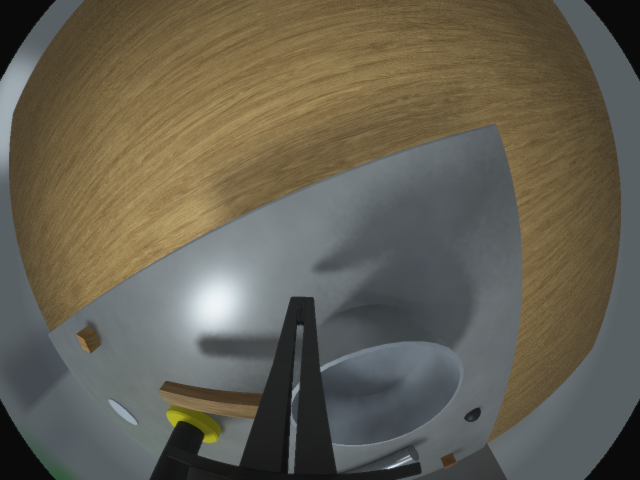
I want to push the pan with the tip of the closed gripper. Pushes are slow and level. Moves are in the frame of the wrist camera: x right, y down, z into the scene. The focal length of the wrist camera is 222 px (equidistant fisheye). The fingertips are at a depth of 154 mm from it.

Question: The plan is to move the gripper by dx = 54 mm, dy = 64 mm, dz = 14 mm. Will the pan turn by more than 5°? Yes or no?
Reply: Yes

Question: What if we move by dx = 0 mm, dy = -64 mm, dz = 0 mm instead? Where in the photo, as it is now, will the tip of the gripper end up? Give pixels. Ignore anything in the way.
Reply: [302, 208]

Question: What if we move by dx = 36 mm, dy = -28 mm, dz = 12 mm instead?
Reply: [350, 258]

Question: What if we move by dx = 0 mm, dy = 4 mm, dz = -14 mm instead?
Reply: [301, 309]

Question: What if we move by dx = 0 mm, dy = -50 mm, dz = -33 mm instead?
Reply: [297, 224]

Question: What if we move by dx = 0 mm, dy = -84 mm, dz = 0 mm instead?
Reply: [302, 179]
